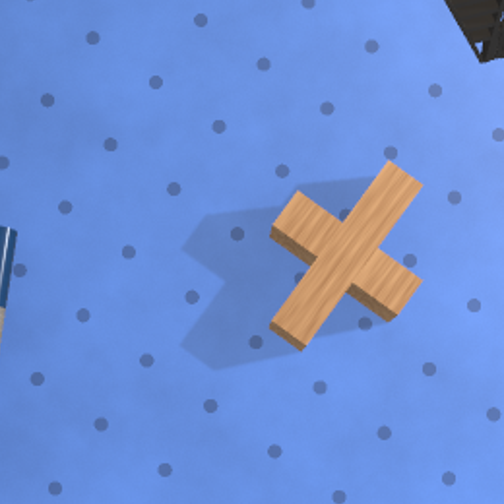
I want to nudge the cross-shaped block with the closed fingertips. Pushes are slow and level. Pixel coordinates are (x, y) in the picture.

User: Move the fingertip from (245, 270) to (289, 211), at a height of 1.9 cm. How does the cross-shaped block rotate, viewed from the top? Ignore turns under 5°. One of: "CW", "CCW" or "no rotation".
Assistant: CW
